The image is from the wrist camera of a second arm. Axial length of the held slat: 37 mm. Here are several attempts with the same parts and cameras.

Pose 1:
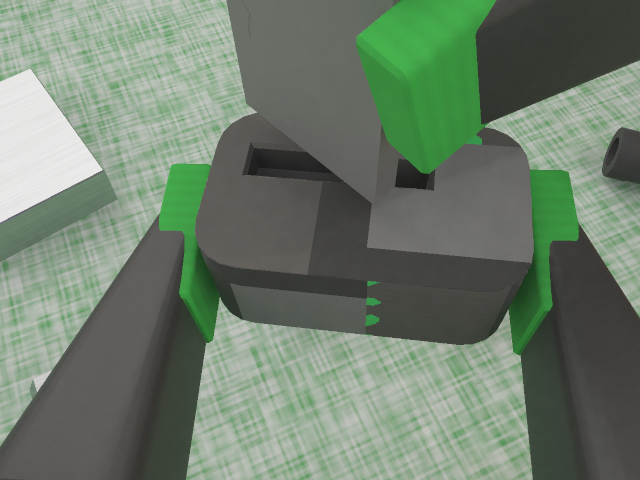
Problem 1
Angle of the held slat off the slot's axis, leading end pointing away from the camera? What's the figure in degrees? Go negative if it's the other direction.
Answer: 2
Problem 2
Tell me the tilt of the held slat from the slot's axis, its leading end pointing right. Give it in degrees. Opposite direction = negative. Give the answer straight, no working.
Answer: -1
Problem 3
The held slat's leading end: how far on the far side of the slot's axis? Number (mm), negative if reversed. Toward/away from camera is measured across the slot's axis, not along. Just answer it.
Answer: 0.5
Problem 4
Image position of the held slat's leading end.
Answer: (317, 144)
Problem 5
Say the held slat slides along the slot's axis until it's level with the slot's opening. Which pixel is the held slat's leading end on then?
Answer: (318, 164)

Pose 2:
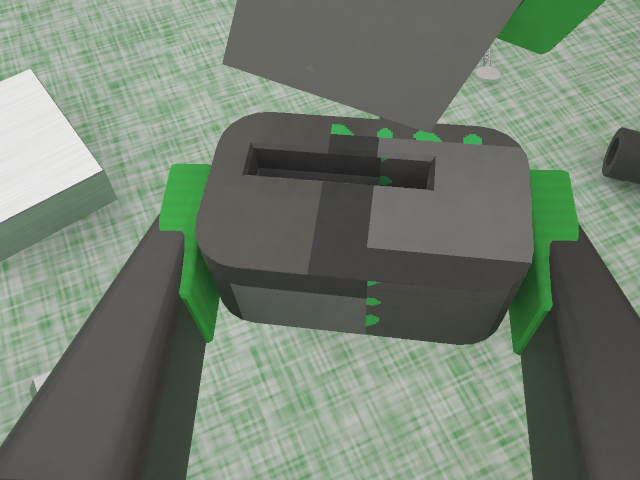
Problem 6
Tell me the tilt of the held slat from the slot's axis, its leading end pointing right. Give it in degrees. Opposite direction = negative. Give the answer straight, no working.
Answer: -20
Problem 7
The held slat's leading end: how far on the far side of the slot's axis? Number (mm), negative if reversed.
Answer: -3.2
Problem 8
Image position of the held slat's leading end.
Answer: (330, 88)
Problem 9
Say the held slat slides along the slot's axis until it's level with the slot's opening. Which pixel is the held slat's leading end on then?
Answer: (334, 183)

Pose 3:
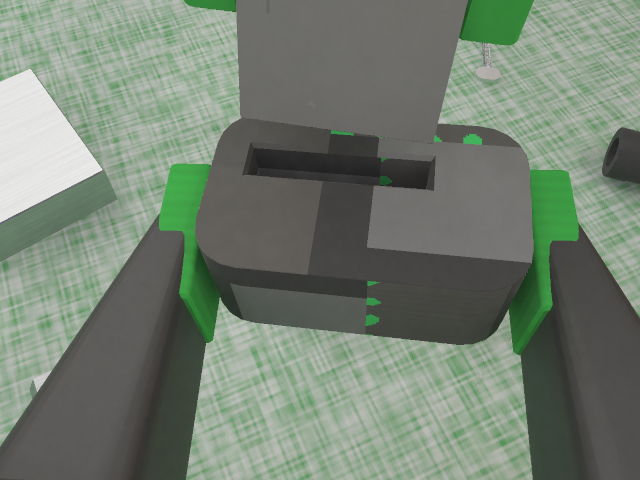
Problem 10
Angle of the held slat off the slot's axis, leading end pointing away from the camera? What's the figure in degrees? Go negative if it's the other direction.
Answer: -12
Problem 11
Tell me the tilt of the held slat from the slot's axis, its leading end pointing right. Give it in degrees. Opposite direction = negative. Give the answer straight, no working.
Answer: -6
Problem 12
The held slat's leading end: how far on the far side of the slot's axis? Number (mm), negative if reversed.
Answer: -0.1
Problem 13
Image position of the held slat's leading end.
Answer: (337, 122)
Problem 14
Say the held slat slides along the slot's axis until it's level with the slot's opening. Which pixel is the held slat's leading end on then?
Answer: (338, 166)
